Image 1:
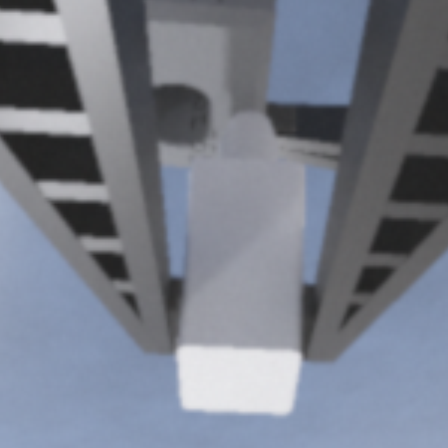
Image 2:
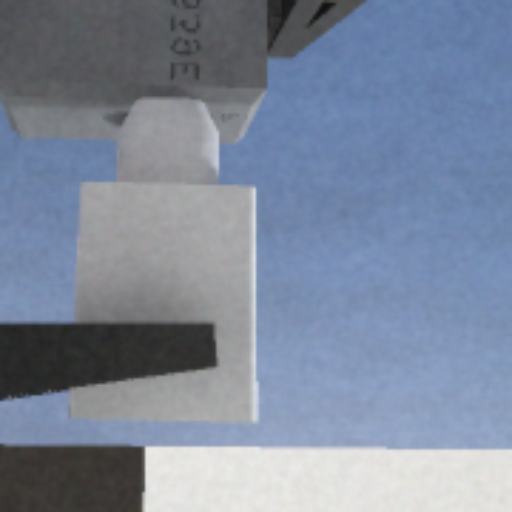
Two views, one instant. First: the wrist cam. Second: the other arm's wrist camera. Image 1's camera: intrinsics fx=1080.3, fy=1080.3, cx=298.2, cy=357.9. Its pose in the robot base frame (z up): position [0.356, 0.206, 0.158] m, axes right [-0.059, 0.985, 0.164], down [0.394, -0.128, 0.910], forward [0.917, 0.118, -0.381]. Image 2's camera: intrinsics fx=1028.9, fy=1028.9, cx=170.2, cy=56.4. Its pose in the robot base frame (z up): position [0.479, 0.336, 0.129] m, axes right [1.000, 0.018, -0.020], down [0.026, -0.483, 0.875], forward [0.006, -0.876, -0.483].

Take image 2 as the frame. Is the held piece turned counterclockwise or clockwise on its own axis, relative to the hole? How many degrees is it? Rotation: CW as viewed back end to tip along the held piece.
counterclockwise, 1°

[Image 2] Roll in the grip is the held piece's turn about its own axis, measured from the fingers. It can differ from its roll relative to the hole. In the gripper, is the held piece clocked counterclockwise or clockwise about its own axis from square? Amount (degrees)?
0°

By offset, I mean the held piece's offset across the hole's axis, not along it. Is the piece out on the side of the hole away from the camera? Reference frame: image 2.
No

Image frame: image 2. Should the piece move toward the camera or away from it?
away
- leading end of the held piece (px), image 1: [249, 130]
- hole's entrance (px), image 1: [177, 116]
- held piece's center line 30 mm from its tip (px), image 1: [240, 328]
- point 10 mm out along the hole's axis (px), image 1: [172, 179]
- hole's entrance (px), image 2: [153, 121]
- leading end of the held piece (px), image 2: [169, 103]
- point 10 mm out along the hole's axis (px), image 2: [151, 195]
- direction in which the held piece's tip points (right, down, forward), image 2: [0.02, -0.95, 0.31]
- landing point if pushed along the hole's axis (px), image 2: [169, 102]
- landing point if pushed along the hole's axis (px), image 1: [249, 129]

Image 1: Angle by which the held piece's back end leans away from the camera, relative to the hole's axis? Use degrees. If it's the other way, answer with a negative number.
0

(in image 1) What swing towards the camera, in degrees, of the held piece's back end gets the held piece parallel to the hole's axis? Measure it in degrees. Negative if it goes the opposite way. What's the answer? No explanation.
0
